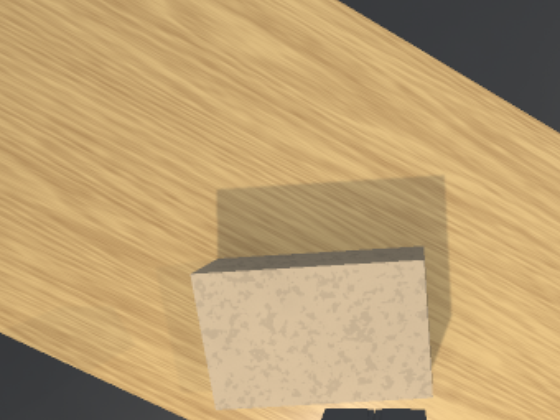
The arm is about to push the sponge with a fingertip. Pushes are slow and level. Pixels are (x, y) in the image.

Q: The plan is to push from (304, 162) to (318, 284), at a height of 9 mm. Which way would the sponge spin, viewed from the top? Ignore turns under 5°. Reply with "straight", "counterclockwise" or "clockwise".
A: straight
